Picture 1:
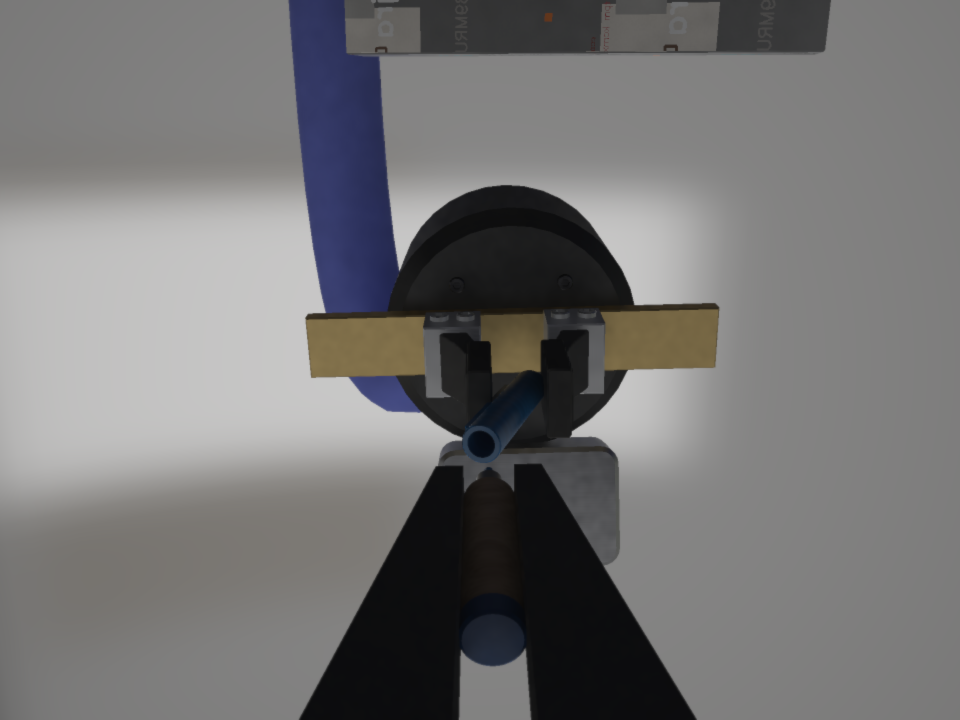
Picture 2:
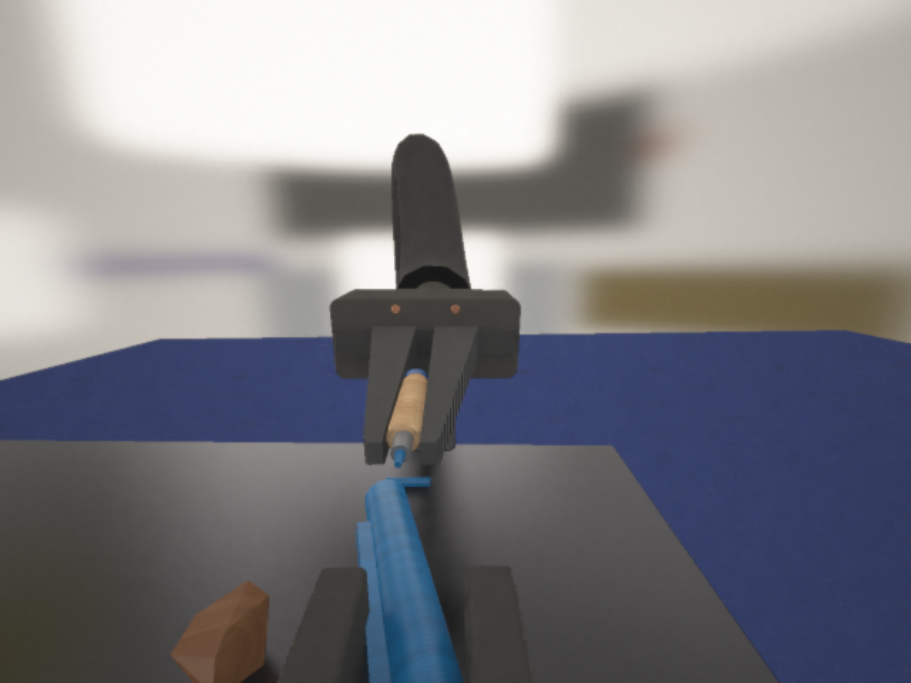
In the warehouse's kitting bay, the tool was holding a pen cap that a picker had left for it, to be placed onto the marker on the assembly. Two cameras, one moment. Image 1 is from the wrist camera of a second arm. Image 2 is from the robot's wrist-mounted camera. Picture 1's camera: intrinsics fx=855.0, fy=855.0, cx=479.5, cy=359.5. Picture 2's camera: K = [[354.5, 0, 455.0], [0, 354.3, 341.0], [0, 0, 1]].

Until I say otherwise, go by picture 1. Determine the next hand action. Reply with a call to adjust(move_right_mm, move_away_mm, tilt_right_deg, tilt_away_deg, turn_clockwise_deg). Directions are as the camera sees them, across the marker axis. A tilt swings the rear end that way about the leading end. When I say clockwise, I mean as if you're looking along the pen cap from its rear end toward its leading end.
adjust(1.6, 1.5, -17, -5, 0)
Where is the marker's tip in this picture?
(488, 470)
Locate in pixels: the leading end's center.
(481, 444)
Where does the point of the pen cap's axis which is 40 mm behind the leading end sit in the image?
(524, 393)
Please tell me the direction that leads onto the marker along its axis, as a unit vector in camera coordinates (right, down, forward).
[0.00, 0.34, -0.94]
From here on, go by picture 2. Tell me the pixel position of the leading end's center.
(385, 497)
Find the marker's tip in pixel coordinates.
(397, 465)
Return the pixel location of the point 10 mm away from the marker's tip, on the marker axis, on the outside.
(391, 491)
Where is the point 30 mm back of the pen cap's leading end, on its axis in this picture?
(409, 613)
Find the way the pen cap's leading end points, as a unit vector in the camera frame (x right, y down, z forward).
[-0.31, -0.18, 0.93]
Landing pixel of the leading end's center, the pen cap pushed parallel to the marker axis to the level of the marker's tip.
(392, 469)
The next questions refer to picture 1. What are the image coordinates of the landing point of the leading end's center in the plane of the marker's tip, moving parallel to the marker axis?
(481, 464)
